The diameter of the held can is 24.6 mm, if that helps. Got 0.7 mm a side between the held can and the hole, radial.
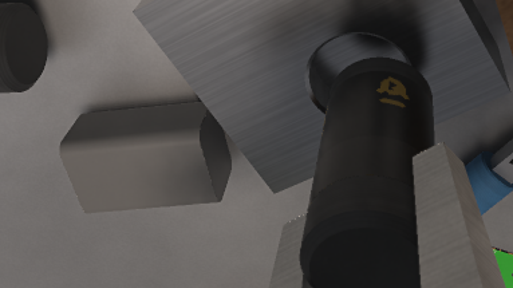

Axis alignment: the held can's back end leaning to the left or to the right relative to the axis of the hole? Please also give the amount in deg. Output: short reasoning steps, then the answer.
Leading end at x=381, y=96
50 mm back along its center line: x=369, y=260
If it were straight, that would be at x=376, y=257
The difference has a component of 6.6 px to the left
At about 5.73 px/mm, that's 6.6 / 5.73 = 1.2 mm
Its back end leans asin(1.2 / 50) = 1° that way, so its leading end points to the right
Answer: left, 1°
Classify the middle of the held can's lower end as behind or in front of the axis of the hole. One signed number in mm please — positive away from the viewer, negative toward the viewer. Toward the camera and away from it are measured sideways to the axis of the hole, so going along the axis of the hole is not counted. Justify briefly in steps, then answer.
Leading end at x=381, y=96, hole at x=359, y=80
Gap along the axis ≈ 9.1 mm
Pushed straight in, it lands at x=381, y=76
Its miss has a component of 5.7 px toward the viewer
Scale that way ≈ 3.36 px/mm
Offset = 5.7 / 3.36 = 1.7 mm
Answer: -1.7
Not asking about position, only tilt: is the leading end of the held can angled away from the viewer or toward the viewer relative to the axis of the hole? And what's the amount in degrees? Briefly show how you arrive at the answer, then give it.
Leading end at x=381, y=96
50 mm back along its center line: x=369, y=260
If it were straight, that would be at x=376, y=257
The difference has a component of 3.8 px away from the viewer
At about 4.22 px/mm, that's 3.8 / 4.22 = 0.9 mm
Its back end leans asin(0.9 / 50) = 1° that way, so its leading end points toward the viewer
Answer: toward, 1°
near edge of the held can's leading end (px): x=383, y=60
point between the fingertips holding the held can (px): x=370, y=191
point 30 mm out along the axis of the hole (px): x=353, y=156
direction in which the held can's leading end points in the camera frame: [0.07, -0.45, 0.89]
